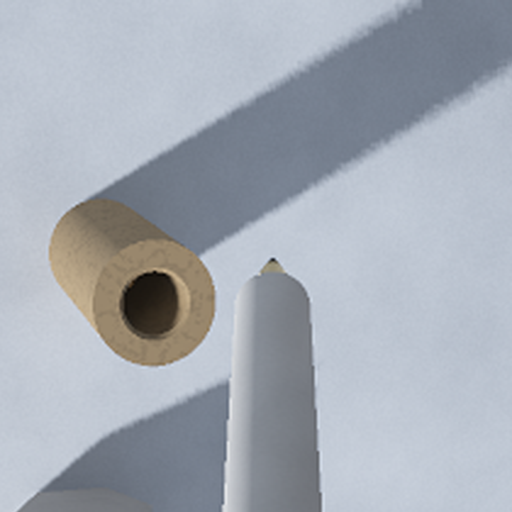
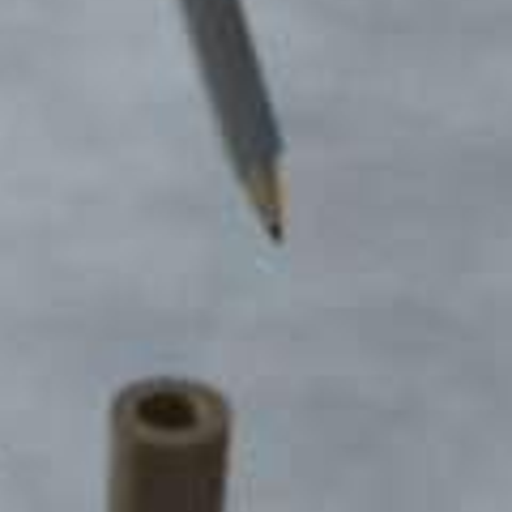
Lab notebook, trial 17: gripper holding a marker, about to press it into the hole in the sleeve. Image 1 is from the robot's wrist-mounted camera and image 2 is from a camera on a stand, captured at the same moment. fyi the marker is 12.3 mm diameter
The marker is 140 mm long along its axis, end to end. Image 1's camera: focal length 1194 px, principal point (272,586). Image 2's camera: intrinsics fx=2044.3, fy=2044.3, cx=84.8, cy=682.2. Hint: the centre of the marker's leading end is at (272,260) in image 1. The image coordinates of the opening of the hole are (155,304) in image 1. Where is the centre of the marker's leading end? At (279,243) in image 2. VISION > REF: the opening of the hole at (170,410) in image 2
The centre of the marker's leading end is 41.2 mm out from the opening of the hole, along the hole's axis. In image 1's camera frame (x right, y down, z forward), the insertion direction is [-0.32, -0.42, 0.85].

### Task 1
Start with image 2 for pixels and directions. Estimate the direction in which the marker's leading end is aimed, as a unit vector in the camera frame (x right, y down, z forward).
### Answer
[0.32, 0.79, 0.52]
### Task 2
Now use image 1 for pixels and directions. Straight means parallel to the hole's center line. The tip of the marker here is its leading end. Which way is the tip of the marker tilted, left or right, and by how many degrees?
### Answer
Right, 18 degrees
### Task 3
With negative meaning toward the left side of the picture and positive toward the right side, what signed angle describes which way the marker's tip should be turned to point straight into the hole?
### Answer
-18°
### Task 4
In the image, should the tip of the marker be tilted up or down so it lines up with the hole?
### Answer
down
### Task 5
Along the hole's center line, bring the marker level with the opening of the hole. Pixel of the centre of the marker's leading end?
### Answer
(208,222)
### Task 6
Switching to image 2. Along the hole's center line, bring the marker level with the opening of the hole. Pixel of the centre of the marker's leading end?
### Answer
(263,414)
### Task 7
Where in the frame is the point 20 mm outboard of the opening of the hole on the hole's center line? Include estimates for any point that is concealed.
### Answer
(175,330)
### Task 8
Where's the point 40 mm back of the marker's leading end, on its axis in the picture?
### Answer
(222,54)
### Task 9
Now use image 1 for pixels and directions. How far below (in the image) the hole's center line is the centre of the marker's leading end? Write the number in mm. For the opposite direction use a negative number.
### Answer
-15.9
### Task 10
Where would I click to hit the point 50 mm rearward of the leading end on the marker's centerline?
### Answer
(272,402)
